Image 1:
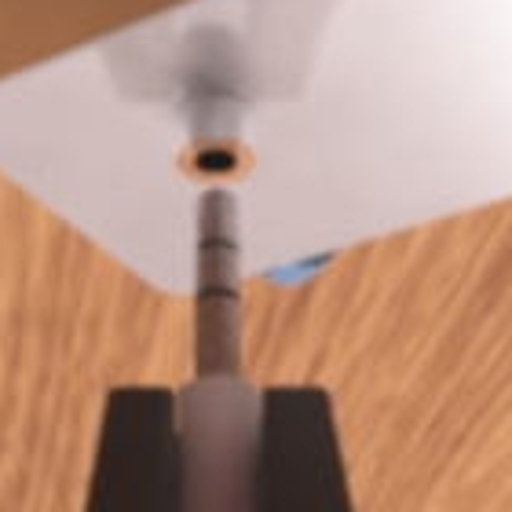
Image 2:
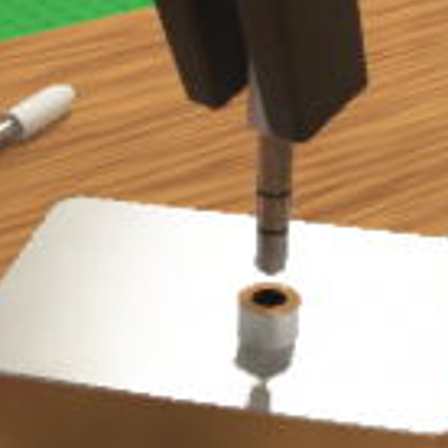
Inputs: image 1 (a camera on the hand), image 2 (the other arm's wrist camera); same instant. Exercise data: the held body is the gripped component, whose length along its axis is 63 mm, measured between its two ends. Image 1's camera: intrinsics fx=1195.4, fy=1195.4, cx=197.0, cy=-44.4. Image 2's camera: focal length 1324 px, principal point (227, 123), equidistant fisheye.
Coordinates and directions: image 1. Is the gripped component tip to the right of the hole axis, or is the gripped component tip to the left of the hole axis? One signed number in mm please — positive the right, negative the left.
0

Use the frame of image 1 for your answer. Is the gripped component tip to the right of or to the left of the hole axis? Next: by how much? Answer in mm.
0 mm
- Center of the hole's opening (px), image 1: (216, 161)
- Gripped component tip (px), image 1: (217, 196)
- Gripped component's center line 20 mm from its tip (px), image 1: (217, 322)
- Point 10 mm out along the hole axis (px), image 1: (216, 219)
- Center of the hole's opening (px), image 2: (269, 298)
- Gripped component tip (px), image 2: (270, 269)
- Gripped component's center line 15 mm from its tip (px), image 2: (273, 198)
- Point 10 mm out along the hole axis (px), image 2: (271, 252)
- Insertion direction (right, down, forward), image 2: [-0.02, 0.91, 0.41]
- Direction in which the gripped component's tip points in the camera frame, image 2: [-0.02, 0.91, 0.41]
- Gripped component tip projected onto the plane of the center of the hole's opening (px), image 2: (269, 297)
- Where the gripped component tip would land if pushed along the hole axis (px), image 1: (216, 162)

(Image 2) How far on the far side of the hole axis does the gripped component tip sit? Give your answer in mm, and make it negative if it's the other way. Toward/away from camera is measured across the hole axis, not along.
0

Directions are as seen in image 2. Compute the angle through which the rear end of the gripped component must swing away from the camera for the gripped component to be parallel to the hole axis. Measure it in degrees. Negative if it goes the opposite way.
0
